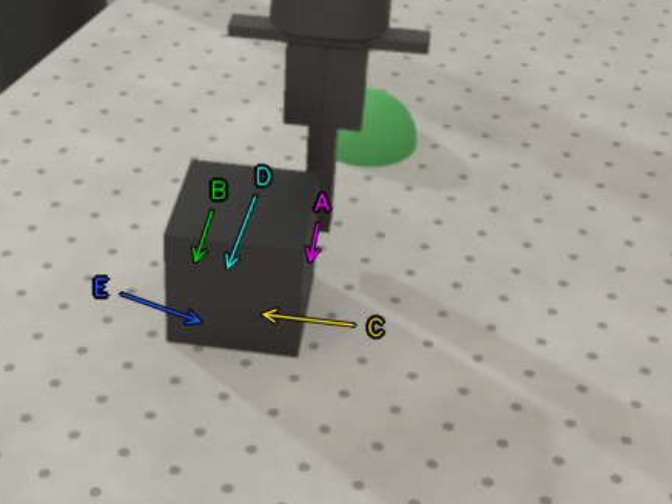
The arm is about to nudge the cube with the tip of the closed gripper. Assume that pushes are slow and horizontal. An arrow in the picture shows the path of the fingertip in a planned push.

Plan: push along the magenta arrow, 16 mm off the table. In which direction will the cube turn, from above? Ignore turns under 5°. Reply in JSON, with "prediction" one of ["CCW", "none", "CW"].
{"prediction": "CW"}
